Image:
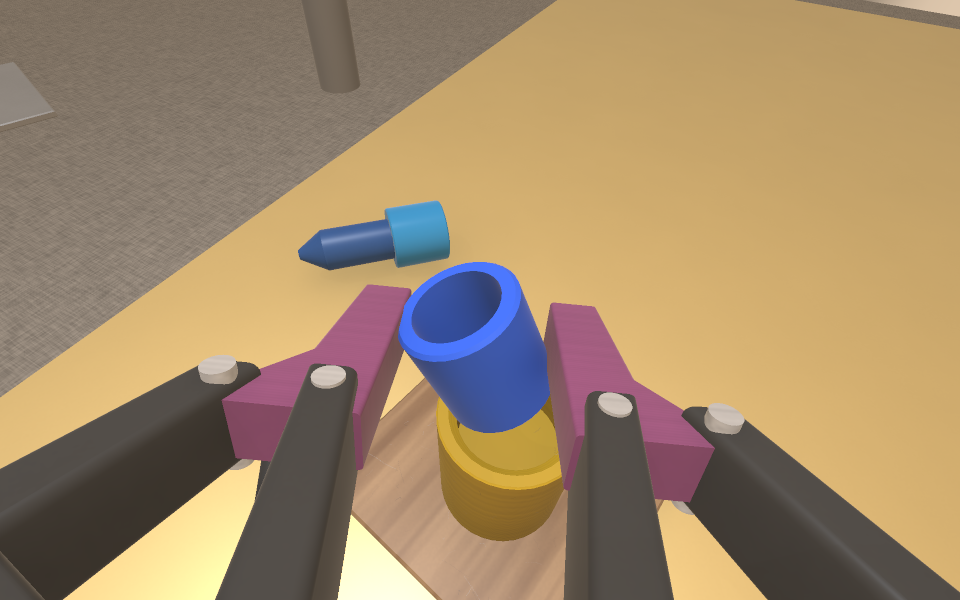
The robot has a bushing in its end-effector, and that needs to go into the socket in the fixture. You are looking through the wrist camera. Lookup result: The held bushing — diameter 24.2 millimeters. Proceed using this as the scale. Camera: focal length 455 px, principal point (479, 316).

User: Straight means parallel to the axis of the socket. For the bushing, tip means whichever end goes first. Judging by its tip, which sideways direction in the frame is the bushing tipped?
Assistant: Right

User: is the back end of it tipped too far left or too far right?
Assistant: left

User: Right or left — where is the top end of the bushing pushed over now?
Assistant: It is pushed over to the left.

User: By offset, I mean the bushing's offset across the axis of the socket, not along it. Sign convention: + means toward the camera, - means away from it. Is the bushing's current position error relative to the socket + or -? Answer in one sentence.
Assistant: The error is -.

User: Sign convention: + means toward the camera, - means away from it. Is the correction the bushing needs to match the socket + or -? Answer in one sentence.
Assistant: The correction is +.

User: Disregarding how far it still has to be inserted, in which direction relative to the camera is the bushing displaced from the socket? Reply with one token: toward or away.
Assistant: away

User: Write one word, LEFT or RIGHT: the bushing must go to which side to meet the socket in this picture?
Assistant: RIGHT

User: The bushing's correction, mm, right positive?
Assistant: 4.0 mm

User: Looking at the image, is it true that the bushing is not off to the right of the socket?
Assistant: Yes
